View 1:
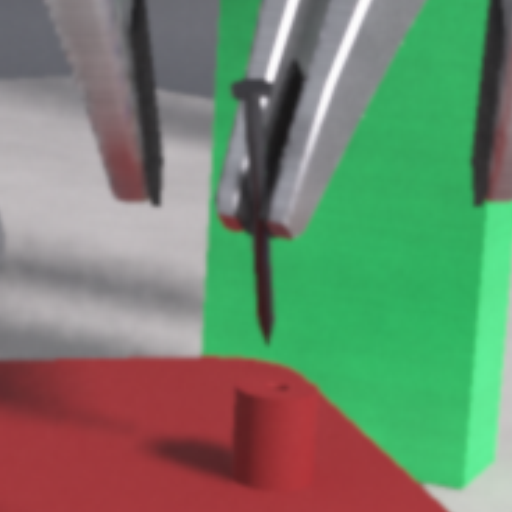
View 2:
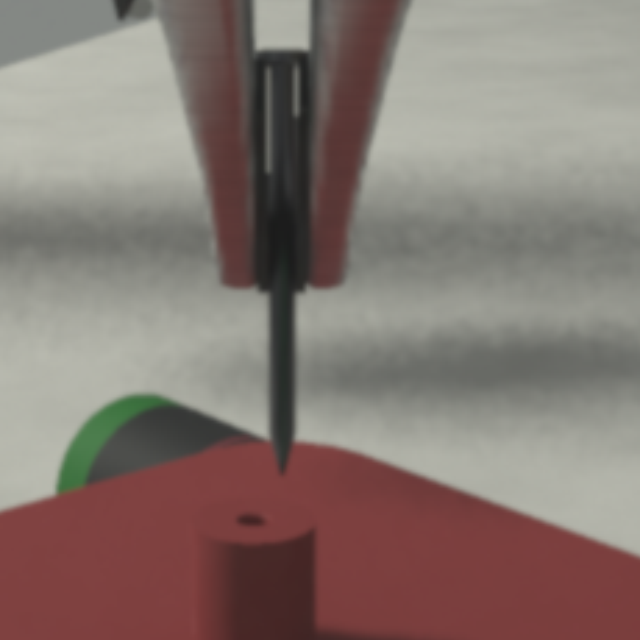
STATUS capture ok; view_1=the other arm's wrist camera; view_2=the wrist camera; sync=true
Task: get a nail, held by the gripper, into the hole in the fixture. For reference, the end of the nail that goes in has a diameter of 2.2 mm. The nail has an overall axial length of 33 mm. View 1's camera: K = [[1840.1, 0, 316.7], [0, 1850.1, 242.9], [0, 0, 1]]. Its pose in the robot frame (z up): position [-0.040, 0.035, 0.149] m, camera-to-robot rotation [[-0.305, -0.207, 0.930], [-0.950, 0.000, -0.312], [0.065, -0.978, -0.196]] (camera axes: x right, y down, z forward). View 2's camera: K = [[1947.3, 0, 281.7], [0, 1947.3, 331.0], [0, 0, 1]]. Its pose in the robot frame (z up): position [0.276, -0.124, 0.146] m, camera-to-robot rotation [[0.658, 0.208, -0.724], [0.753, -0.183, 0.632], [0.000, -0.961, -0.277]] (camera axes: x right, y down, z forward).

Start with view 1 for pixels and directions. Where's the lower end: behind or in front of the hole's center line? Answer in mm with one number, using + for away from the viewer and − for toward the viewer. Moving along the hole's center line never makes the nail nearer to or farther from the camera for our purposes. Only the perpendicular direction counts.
2.4
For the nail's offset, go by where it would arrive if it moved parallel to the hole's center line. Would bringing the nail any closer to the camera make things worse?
No
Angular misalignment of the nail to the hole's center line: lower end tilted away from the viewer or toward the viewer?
Away
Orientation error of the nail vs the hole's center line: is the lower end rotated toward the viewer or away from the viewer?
Away
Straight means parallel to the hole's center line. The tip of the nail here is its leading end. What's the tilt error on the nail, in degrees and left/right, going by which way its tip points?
6.2° right
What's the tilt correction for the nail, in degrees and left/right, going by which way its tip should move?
6.2° left
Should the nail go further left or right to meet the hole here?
right
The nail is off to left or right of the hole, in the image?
Left
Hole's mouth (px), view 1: [277, 386]
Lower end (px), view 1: [267, 345]
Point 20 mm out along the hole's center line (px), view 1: [287, 223]
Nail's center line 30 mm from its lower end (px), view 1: [253, 113]
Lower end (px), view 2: [282, 475]
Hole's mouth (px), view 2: [253, 519]
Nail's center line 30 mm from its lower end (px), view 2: [281, 96]
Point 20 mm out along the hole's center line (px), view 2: [252, 279]
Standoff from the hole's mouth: 4.4 mm
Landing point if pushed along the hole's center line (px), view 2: [282, 527]
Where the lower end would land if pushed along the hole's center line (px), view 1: [265, 380]
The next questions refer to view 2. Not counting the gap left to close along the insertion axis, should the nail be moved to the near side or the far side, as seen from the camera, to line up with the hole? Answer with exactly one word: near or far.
far
